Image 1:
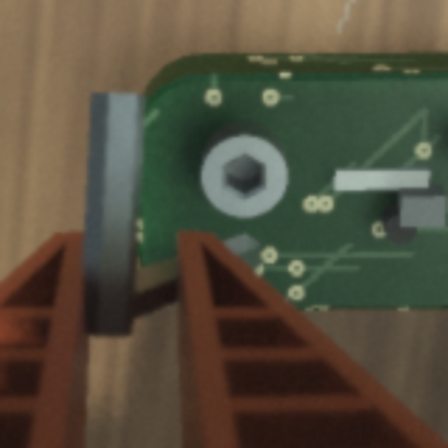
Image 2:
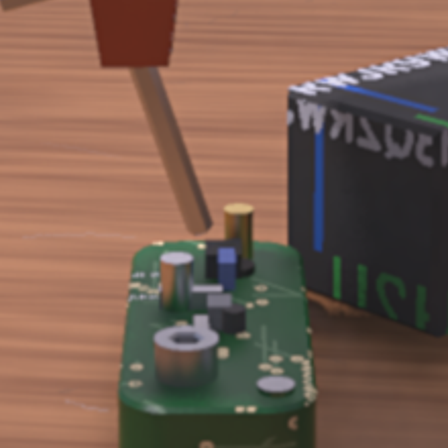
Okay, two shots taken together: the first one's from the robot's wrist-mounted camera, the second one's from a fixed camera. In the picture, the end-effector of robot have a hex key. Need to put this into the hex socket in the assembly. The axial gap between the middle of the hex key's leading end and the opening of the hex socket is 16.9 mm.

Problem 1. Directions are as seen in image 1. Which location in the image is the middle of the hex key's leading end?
(245, 253)

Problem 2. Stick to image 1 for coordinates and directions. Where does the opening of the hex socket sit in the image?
(244, 176)

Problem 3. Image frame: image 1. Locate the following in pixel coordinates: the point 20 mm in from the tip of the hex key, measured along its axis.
(193, 273)

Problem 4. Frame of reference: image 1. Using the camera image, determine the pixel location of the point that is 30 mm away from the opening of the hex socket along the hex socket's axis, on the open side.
(247, 284)

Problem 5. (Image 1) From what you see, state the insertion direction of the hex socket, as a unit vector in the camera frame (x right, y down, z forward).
[0.06, -0.27, 0.96]

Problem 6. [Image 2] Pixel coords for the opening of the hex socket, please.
(186, 337)

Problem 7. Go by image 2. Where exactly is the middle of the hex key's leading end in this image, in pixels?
(200, 229)

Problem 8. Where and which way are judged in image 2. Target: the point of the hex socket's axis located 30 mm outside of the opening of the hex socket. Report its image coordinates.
(184, 143)

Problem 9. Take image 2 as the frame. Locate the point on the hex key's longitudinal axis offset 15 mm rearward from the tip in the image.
(170, 144)

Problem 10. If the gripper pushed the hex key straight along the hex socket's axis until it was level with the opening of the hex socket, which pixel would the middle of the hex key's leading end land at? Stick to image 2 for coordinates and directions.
(201, 338)

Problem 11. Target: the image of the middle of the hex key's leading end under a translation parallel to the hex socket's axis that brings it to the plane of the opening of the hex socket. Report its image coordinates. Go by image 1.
(244, 196)

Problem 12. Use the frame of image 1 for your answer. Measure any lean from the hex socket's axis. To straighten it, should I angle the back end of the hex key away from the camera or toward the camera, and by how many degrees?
Away from the camera, 17 degrees

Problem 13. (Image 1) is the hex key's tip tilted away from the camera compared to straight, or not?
yes

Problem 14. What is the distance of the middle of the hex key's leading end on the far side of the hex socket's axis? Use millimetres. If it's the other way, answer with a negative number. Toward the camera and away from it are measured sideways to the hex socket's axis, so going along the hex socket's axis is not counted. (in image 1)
2.3

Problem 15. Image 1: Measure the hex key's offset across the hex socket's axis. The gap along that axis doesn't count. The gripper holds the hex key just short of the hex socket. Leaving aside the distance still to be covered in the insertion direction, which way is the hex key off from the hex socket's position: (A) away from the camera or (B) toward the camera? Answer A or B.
A

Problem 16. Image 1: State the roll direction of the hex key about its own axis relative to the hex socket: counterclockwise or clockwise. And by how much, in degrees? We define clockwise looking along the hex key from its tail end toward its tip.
1° clockwise

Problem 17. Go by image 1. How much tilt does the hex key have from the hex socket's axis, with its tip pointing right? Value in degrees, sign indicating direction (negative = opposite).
13

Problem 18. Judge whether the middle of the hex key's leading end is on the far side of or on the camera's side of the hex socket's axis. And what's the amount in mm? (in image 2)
0.1 mm to the camera's side

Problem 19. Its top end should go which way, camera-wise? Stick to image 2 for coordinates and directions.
Away from the camera.

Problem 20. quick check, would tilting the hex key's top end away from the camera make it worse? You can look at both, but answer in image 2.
no
